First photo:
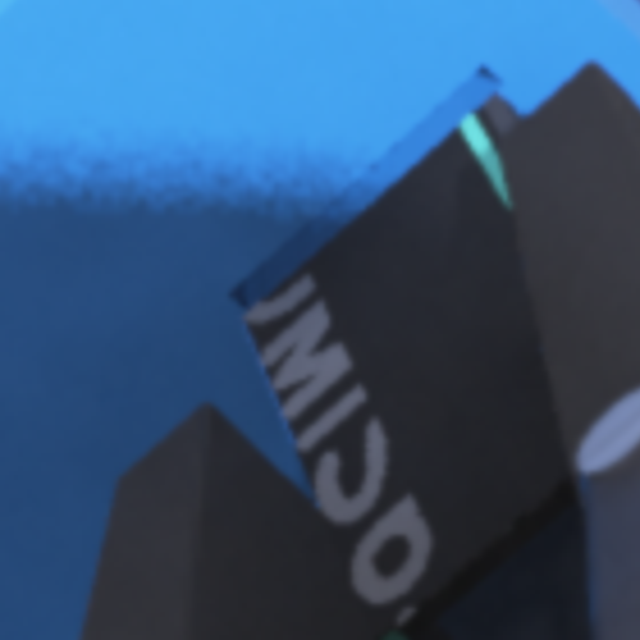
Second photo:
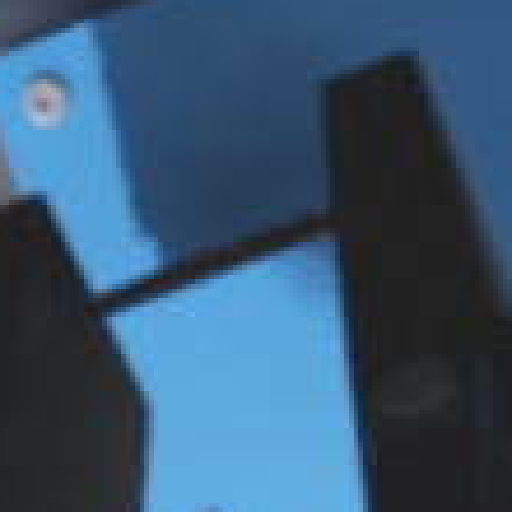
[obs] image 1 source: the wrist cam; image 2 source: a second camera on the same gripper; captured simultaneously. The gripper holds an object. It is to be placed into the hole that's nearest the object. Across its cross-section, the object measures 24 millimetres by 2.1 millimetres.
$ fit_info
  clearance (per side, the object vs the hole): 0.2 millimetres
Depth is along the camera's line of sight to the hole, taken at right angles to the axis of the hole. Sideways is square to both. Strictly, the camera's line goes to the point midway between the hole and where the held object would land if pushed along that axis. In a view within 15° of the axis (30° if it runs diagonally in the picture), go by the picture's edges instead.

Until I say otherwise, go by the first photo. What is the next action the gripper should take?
It's lined up and straight, so slide it straight in.
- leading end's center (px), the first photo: (375,212)
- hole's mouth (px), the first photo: (365,190)
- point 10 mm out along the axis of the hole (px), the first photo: (409,274)
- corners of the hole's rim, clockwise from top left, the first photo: (227,294), (483,64), (505,83), (249,311)
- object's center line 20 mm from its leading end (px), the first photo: (469,394)
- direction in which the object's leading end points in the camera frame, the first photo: [-0.28, -0.52, 0.81]
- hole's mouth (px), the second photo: (270,239)
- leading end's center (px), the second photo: (267,239)
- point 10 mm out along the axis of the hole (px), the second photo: (255,246)
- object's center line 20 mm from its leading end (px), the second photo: (234,255)
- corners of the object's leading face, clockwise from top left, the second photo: (144,273), (385,183), (393,204), (152,295)
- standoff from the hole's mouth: 2 mm
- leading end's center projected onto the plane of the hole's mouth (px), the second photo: (271,238)
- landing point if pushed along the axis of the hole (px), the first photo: (365,191)
